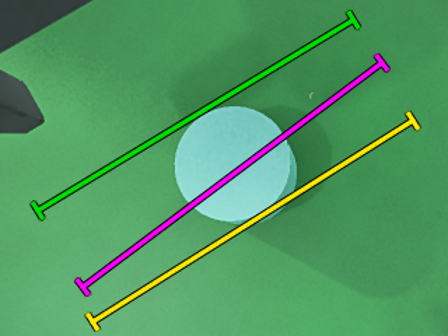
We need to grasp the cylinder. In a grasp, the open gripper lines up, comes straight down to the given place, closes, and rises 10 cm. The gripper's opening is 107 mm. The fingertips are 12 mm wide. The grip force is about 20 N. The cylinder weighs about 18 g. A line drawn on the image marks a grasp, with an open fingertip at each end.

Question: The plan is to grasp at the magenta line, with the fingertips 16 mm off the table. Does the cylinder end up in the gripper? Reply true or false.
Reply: true
